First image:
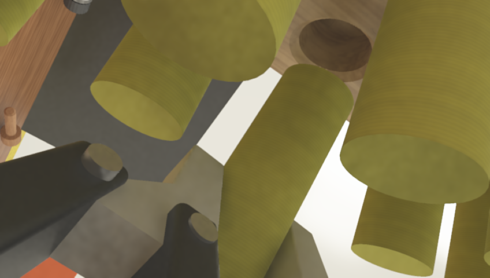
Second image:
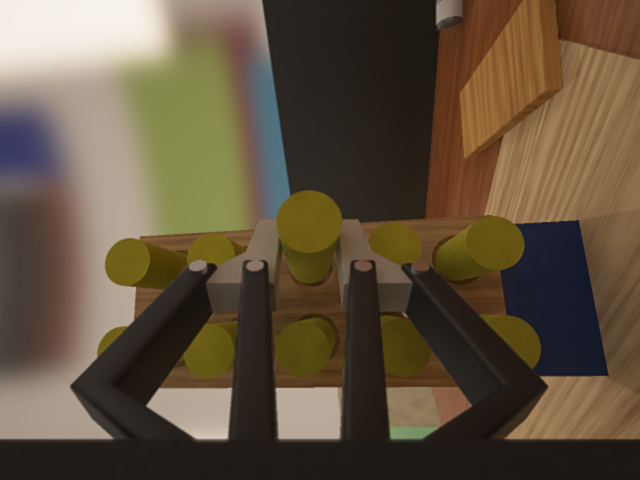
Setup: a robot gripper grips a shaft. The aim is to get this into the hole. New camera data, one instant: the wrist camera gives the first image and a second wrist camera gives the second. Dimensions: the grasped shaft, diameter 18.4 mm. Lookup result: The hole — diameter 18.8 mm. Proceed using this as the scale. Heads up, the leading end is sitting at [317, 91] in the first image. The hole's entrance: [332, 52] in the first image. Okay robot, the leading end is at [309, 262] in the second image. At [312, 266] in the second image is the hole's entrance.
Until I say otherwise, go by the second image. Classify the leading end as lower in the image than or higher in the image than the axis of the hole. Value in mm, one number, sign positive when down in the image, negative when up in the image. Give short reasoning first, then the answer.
Leading end at [309, 262], hole at [312, 266]
Gap along the axis ≈ 12.5 mm
Pushed straight in, it lands at [312, 266]
Its miss has a component of 0.4 px up in the image
Scale that way ≈ 2.1 px/mm
Offset = 0.4 / 2.1 = 0.2 mm
=> -0.2
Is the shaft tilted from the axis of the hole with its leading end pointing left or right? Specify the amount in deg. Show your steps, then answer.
Leading end at [309, 262]
50 mm back along its center line: [309, 227]
If it were straight, that would be at [288, 239]
The difference has a component of 20.6 px right
At about 3.36 px/mm, that's 20.6 / 3.36 = 6.1 mm
Its rear end leans asin(6.1 / 50) = 7° that way, so its leading end points left
=> 7 deg left
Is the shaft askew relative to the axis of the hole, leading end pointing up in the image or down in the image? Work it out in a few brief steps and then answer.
Leading end at [309, 262]
50 mm back along its center line: [309, 227]
If it were straight, that would be at [288, 239]
The difference has a component of 12.7 px up in the image
At about 3.32 px/mm, that's 12.7 / 3.32 = 3.8 mm
Its rear end leans asin(3.8 / 50) = 4° that way, so its leading end points down in the image
=> Down
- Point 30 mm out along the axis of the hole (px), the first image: [294, 154]
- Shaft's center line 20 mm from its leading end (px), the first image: [278, 158]
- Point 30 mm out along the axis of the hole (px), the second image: [303, 256]
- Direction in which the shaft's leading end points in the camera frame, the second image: [0.00, 0.26, 0.96]
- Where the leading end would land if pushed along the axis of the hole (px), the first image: [331, 53]
